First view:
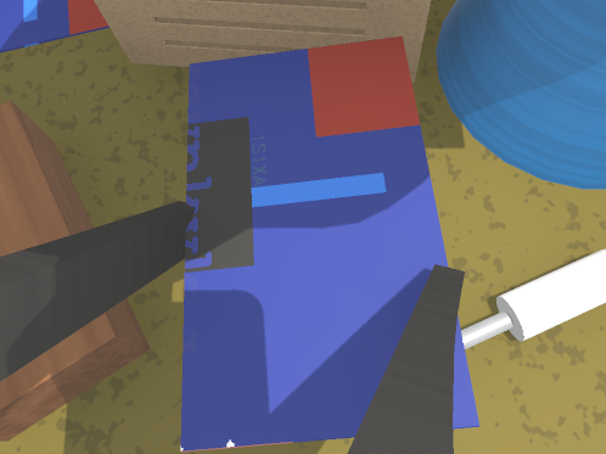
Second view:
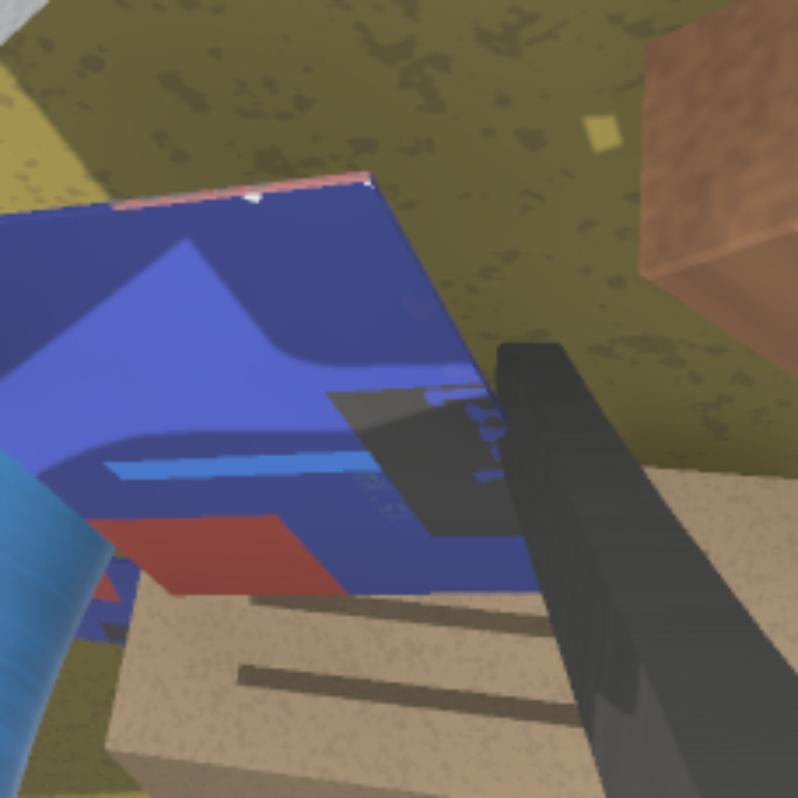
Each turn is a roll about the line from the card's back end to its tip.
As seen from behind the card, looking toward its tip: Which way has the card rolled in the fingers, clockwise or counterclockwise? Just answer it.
clockwise
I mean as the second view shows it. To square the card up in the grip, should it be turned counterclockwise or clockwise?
counterclockwise
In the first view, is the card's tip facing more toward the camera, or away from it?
away
